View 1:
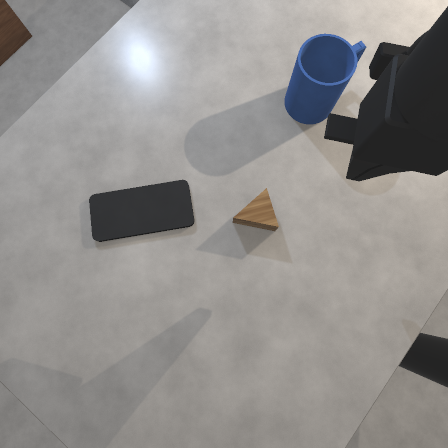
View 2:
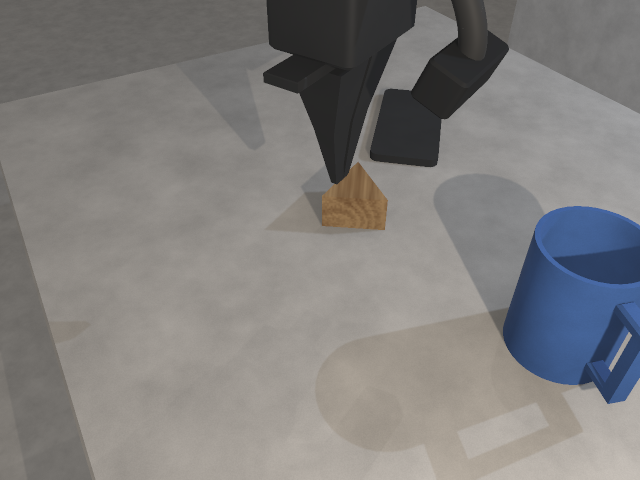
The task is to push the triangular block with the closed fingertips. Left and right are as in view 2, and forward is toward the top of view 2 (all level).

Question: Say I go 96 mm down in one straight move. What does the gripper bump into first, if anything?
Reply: Nothing
